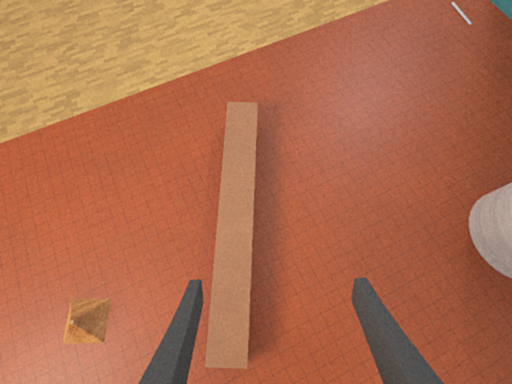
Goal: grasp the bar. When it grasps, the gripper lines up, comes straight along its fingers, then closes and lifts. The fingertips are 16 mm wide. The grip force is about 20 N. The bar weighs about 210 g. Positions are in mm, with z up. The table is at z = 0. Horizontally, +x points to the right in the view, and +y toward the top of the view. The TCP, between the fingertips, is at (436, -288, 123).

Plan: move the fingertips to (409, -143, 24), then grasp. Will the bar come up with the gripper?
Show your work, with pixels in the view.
Open fingertips: (203, 141) and (278, 140)
Their height above the table: 24 mm
Way in: clear.
The fingers overlap it by 17 mm from their tips.
Width at the pads: 32 mm
Once gripped, the pads press on it head-on.
Weight: about 210 g
Center of mass: (236, 217)
The pads can hold that.
Answer: Yes

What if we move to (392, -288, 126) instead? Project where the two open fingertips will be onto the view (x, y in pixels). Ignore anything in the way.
(112, 289) and (265, 287)

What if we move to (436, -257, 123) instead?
(206, 228) and (345, 227)
